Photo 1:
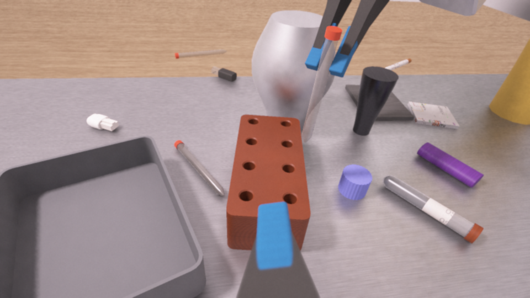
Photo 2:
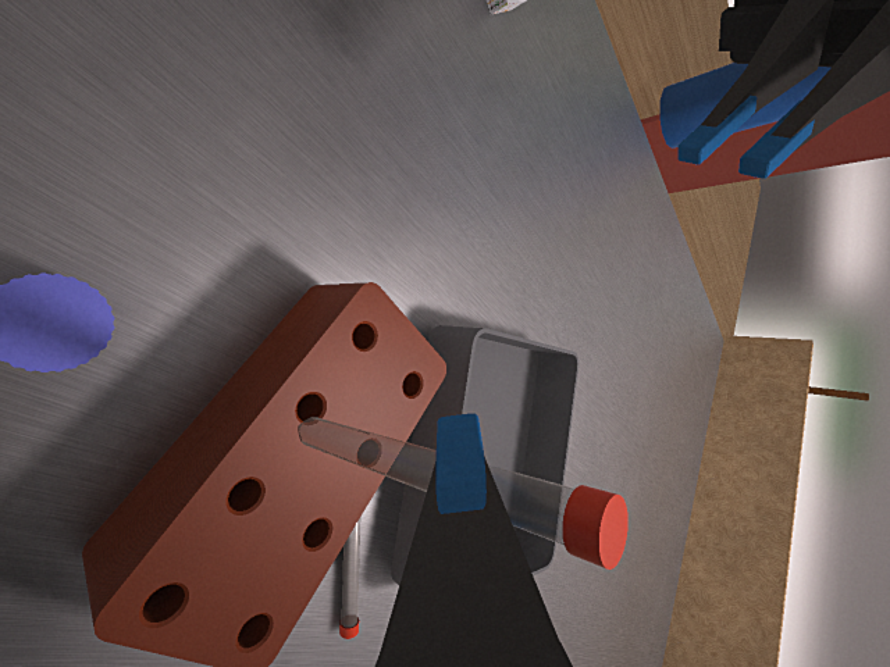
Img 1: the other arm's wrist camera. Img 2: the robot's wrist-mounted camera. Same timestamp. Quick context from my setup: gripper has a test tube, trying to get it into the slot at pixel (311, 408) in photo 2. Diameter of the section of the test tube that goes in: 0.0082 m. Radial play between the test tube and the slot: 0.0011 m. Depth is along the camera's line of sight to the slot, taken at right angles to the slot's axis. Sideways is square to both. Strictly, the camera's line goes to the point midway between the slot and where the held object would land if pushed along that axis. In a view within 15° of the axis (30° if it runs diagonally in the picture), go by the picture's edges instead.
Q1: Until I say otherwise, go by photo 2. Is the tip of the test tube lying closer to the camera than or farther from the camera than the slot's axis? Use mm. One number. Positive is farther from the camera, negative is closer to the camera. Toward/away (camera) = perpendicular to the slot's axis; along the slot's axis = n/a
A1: -13
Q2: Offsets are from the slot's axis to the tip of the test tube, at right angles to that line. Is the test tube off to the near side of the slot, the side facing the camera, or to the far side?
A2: near
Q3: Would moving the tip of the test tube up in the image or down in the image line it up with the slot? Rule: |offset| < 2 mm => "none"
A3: Up
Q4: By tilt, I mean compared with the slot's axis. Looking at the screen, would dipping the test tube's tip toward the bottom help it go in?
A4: No
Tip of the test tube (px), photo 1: (305, 141)
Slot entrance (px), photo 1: (288, 167)
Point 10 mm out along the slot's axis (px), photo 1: (290, 159)
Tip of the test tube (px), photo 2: (300, 427)
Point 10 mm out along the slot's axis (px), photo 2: (325, 414)
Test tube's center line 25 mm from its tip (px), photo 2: (345, 442)
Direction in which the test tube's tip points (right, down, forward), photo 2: [-0.71, 0.02, 0.70]
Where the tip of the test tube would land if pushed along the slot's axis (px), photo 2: (270, 412)
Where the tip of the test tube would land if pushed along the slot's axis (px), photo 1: (301, 161)
